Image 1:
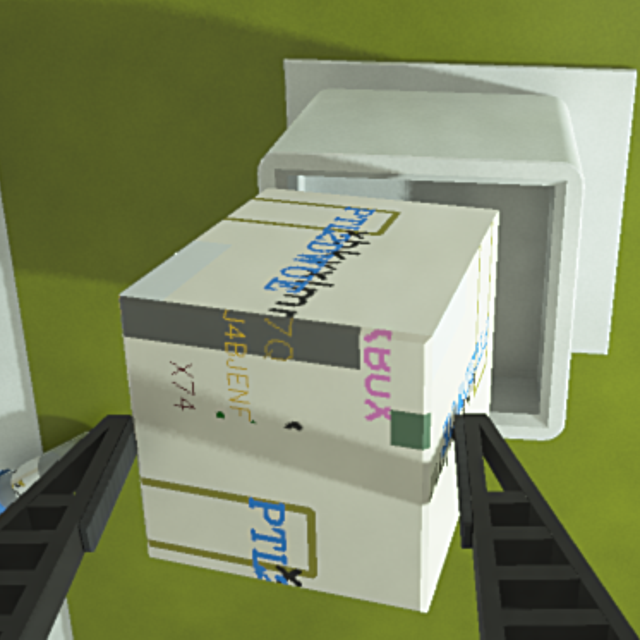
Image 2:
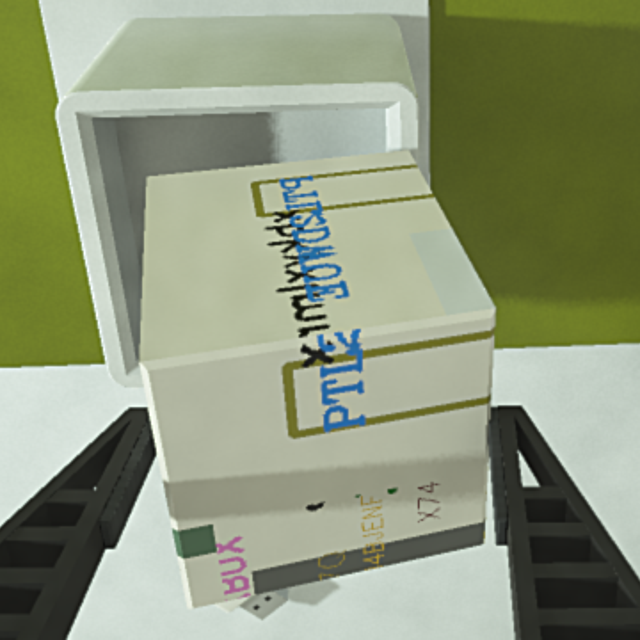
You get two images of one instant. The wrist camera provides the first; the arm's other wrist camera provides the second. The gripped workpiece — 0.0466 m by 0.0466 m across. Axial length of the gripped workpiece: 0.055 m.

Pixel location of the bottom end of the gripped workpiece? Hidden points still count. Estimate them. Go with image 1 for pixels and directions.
(381, 306)
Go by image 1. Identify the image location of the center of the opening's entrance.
(418, 305)
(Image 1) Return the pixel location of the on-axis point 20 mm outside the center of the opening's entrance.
(407, 354)
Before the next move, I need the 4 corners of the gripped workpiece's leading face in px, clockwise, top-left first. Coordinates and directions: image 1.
(273, 191), (494, 212), (485, 417), (283, 387)
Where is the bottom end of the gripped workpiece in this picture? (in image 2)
(291, 269)
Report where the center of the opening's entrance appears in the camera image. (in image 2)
(255, 245)
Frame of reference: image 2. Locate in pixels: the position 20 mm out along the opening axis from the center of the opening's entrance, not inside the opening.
(247, 299)
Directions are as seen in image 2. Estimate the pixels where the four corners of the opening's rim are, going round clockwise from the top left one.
(88, 121), (389, 111), (395, 350), (134, 367)
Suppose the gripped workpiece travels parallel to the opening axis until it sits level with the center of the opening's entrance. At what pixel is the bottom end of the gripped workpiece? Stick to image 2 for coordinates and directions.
(292, 254)
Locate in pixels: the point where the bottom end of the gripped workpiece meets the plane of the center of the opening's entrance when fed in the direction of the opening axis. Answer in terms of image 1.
(385, 293)
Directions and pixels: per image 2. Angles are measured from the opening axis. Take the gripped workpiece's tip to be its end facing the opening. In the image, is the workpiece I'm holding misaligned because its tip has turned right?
No
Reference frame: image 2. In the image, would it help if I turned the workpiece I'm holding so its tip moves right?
Yes
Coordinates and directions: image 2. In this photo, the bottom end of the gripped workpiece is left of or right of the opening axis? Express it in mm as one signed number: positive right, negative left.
+7
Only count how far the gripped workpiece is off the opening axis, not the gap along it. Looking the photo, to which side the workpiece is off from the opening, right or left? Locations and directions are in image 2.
Right
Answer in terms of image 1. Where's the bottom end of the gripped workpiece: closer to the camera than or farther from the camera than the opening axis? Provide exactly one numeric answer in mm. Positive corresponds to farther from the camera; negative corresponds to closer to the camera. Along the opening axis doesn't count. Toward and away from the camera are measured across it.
-1
